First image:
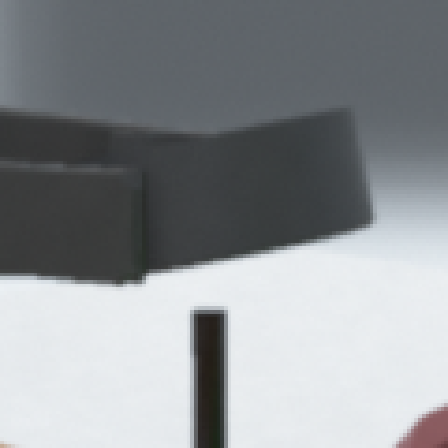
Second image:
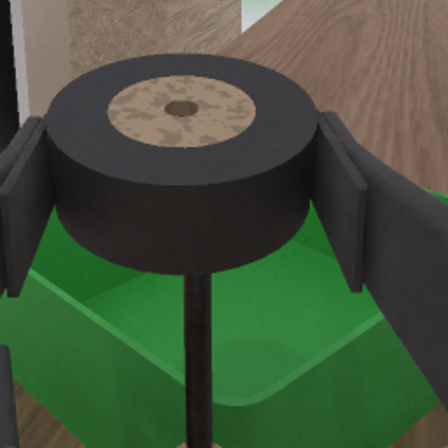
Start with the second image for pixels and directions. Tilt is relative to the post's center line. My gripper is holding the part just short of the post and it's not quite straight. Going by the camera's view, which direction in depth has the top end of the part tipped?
Toward the camera
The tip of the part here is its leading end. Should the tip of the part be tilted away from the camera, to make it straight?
No
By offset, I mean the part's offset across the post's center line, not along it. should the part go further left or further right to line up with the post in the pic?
further right
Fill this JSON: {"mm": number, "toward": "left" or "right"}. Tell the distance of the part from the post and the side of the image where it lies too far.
{"mm": 2.6, "toward": "left"}
